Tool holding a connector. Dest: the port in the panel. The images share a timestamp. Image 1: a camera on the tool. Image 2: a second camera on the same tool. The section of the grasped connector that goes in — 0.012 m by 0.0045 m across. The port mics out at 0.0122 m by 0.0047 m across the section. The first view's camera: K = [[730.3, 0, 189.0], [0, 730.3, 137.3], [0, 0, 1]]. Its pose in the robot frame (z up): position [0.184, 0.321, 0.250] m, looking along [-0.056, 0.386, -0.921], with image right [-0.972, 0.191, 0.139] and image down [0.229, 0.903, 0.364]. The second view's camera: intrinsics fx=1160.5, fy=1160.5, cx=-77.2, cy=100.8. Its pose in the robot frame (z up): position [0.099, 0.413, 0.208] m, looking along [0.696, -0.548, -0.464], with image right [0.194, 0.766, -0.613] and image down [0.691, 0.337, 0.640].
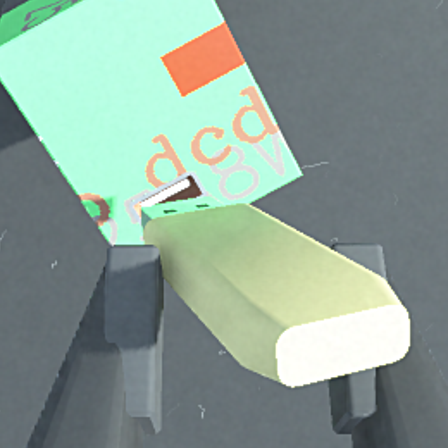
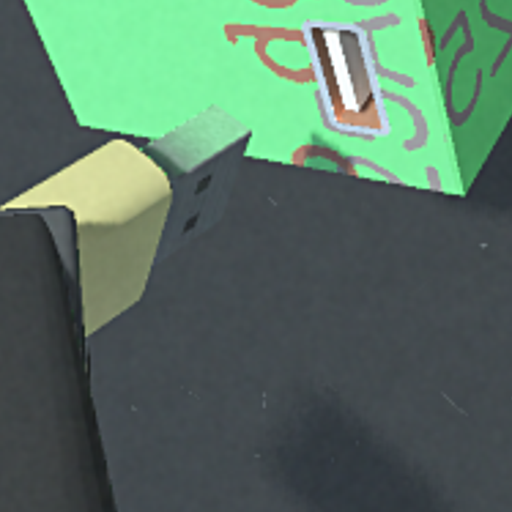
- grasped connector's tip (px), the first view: (176,214)
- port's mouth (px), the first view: (168,199)
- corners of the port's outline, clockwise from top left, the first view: (132,205), (191,174), (203,194), (145,225)
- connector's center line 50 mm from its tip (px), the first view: (325,329)
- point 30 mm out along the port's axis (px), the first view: (190,290)
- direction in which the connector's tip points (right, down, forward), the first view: [-0.31, -0.12, 0.94]
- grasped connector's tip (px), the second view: (219,162)
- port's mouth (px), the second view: (346,78)
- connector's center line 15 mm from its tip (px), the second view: (105,236)
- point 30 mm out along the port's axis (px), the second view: (189,303)
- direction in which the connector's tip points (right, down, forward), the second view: [0.78, -0.40, 0.49]
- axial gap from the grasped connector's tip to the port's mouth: 16 mm
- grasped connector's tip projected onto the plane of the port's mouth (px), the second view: (297,57)
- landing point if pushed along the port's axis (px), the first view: (166,174)

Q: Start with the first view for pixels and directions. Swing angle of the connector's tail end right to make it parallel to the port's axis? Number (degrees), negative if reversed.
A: -13

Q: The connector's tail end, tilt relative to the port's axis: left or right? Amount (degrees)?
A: right, 13°

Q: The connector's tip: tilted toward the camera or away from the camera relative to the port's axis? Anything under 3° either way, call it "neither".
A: away

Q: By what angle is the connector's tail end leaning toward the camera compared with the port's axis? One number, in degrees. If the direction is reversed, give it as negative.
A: 11

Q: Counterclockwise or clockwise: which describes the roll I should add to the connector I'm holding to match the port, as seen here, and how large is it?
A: Counterclockwise, 25°.

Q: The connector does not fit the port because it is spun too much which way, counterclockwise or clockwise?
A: clockwise

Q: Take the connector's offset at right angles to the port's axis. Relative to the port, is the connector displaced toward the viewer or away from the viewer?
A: Toward the viewer

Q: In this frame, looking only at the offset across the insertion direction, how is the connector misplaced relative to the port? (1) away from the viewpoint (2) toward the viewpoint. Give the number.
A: 2
